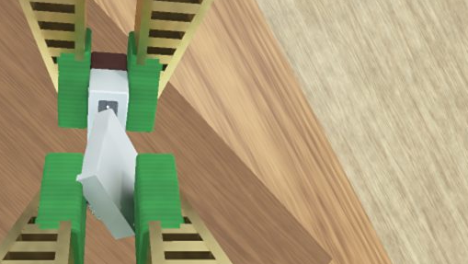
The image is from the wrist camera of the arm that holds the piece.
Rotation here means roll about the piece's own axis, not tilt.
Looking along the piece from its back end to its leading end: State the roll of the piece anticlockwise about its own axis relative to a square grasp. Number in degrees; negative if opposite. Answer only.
27
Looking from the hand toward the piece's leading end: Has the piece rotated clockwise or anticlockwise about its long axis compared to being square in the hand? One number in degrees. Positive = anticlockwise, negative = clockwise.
27
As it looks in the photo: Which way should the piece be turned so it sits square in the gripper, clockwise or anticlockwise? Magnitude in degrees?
27 deg clockwise
